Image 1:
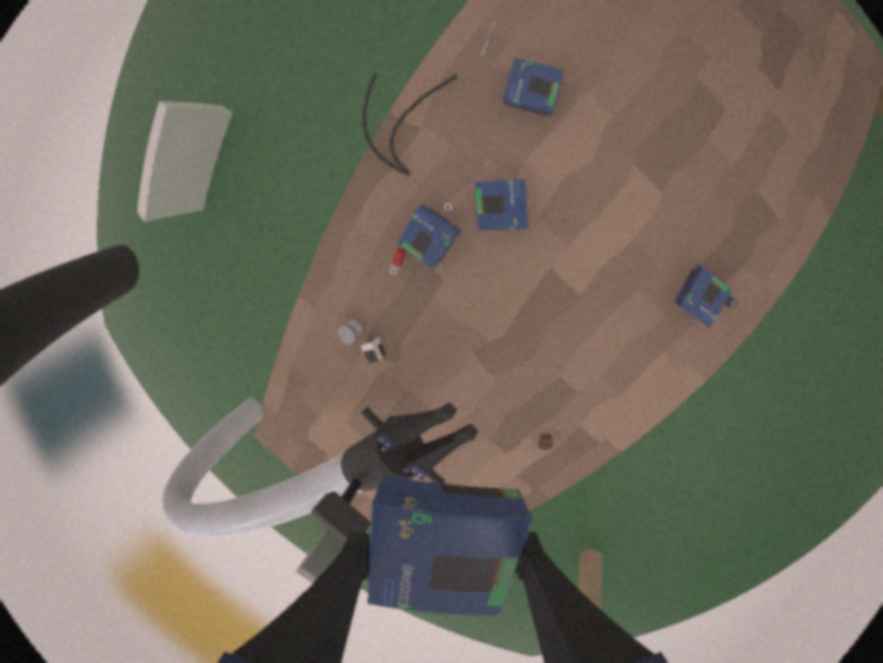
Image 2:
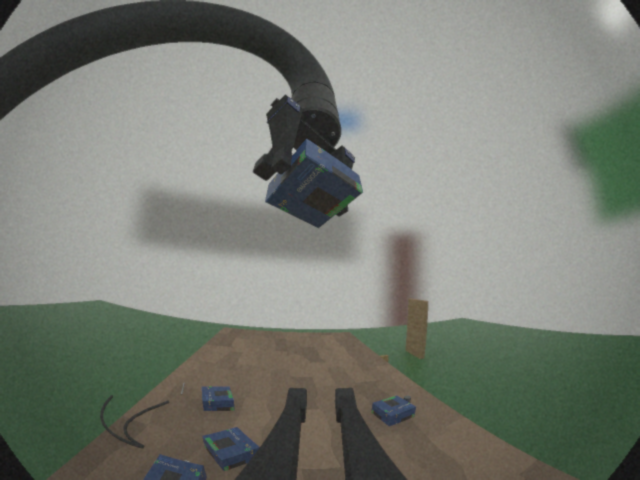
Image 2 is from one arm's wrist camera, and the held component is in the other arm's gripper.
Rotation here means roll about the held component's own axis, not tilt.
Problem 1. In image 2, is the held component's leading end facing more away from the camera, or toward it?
toward
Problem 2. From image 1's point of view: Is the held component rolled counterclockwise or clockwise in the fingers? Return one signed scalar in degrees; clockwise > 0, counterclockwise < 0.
8
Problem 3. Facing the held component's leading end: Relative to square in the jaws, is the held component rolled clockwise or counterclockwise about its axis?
counterclockwise
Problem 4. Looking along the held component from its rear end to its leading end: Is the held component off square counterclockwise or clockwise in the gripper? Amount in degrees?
clockwise, 8°
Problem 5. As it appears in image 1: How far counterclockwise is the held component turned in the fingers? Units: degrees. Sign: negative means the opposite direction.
-8
